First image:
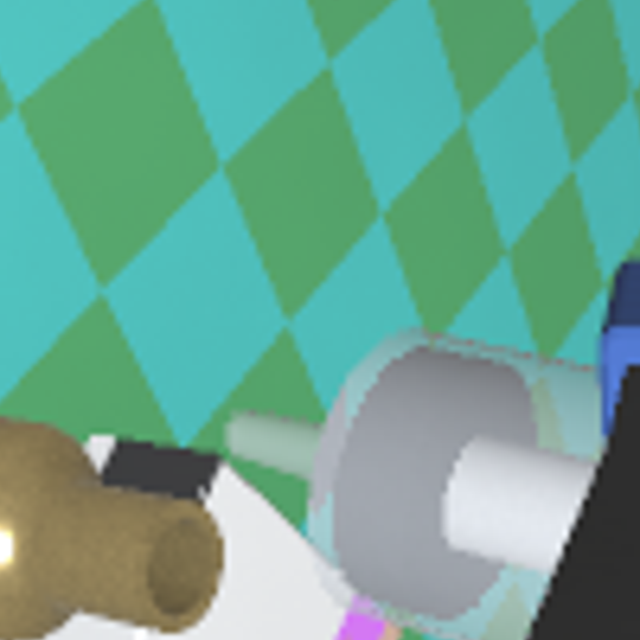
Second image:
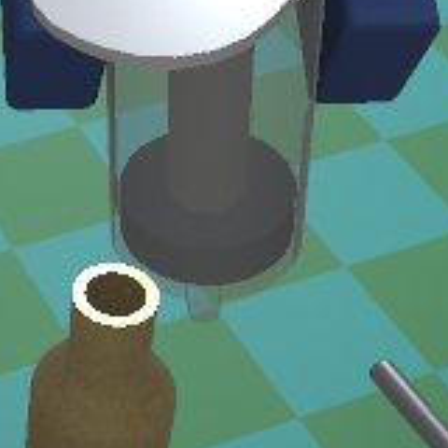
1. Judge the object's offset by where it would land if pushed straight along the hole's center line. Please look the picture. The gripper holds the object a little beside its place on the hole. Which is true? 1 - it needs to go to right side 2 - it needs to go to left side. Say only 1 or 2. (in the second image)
2
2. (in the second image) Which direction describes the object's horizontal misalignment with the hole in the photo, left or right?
Right
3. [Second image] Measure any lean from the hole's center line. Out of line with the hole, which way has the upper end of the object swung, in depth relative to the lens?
Toward the lens
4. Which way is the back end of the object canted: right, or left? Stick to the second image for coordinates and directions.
It's canted left.
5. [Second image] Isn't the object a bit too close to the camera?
Yes
